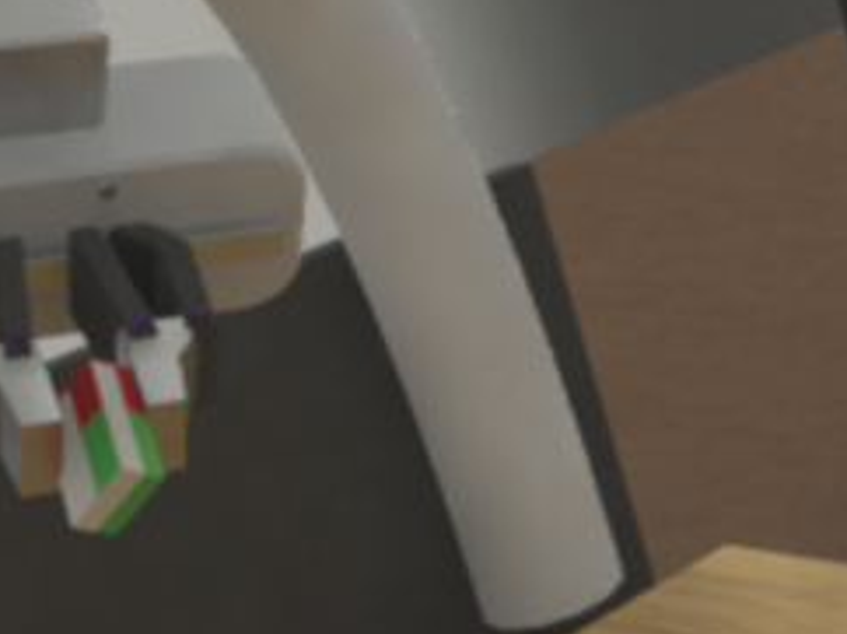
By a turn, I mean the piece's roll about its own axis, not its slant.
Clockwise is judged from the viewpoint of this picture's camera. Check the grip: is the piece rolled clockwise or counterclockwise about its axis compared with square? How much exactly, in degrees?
clockwise, 31°
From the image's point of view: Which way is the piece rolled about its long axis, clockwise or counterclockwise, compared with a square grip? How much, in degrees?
clockwise, 31°
